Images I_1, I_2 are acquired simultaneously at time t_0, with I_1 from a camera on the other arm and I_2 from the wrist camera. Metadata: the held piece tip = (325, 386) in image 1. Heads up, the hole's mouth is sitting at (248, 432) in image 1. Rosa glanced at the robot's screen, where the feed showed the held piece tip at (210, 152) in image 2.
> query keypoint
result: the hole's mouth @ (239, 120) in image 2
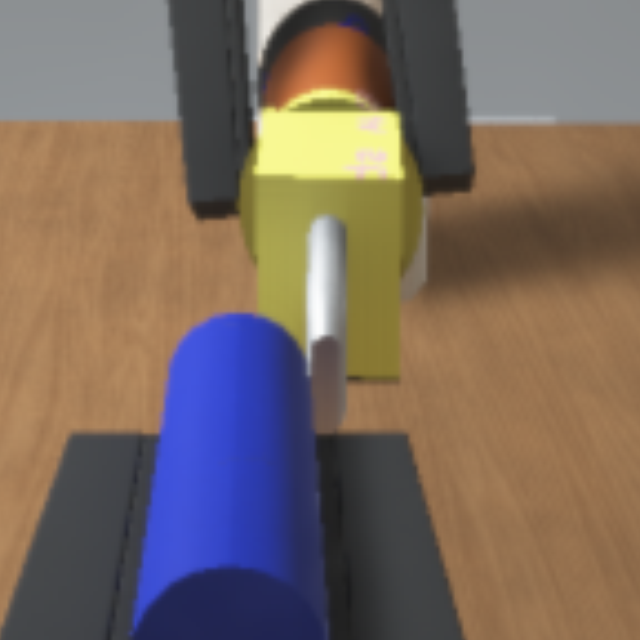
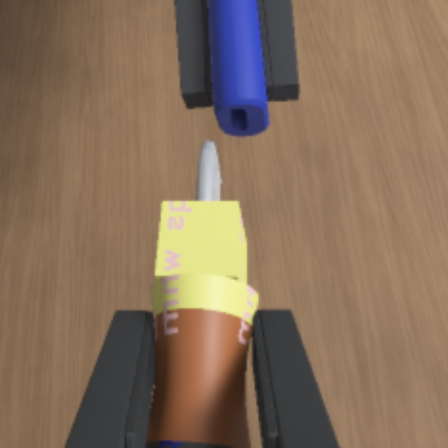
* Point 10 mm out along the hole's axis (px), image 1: (249, 387)
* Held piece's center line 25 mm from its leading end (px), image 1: (329, 262)
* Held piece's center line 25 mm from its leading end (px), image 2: (206, 239)
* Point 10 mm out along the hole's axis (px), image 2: (241, 153)
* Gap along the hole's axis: 0.0092 m
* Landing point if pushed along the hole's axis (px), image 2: (209, 121)
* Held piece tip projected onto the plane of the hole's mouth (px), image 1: (329, 427)

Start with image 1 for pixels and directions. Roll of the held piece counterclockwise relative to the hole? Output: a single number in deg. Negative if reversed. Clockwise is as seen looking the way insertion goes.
-0.2

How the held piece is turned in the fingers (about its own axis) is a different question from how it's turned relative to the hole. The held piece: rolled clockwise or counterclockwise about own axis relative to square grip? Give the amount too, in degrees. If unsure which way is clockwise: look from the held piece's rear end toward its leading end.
6.1° counterclockwise

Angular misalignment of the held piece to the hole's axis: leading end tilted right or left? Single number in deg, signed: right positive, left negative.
-4.0

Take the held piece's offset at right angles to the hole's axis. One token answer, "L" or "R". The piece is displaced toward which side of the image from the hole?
R

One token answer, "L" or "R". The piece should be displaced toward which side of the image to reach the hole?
L

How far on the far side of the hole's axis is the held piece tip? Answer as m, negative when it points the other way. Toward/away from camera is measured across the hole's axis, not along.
-0.0003

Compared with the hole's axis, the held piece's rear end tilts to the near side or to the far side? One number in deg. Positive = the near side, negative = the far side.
10.3
